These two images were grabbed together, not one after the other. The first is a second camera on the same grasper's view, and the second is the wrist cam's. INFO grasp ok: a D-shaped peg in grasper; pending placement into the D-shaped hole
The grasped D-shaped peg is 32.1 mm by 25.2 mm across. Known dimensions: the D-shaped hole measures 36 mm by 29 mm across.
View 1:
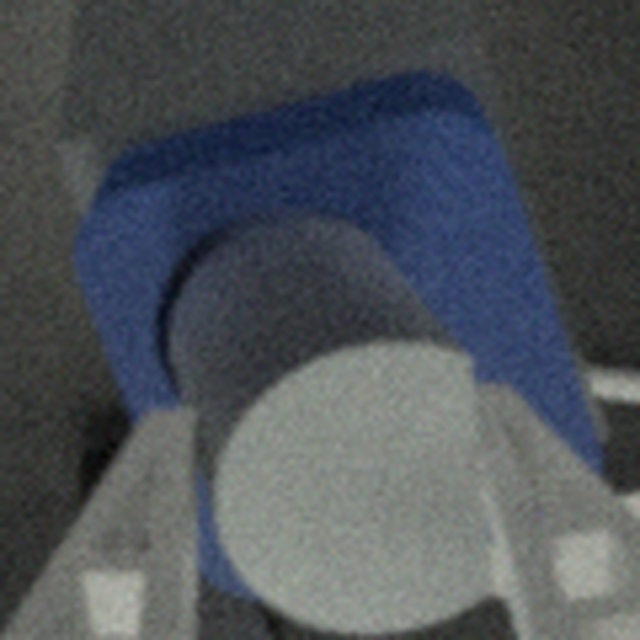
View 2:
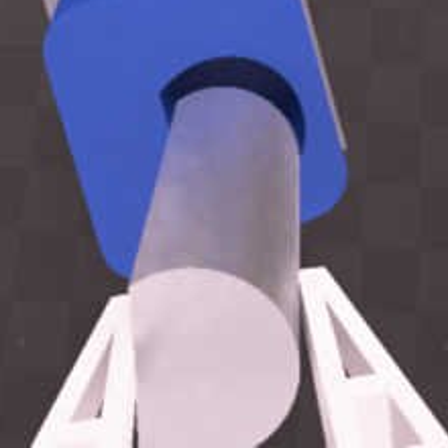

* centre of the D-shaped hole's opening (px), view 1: (297, 336)
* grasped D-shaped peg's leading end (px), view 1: (302, 339)
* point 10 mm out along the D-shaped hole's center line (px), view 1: (297, 367)
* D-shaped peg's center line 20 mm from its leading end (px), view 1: (332, 395)
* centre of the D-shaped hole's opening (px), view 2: (225, 136)
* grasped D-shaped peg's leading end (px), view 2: (223, 158)
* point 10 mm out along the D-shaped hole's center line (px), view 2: (228, 164)
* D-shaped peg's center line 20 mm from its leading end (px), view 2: (213, 229)
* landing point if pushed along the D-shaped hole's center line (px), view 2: (222, 144)
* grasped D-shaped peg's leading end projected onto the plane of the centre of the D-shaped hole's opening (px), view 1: (302, 324)

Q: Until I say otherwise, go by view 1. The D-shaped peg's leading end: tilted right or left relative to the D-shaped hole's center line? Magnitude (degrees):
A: 9.2 degrees left

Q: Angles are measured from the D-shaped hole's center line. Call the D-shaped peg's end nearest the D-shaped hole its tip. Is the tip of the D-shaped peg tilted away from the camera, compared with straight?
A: Yes

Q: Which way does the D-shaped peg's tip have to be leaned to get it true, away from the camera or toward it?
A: Toward

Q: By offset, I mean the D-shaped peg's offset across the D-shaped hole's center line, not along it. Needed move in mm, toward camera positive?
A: -1.7 mm

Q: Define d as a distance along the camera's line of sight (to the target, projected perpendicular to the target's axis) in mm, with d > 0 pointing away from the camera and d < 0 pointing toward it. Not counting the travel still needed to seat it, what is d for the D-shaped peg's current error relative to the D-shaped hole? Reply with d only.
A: -1.7

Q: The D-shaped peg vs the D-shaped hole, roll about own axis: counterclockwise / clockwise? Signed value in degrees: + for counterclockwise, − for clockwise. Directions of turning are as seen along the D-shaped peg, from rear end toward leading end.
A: -12.6

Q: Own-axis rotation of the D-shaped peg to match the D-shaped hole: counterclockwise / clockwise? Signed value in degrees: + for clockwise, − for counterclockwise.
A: -12.6

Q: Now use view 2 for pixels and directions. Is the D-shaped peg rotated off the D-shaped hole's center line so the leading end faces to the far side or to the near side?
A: near side

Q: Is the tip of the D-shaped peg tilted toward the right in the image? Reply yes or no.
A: yes

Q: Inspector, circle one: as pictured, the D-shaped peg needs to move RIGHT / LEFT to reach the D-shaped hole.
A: Right

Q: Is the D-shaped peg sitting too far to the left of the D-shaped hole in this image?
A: Yes
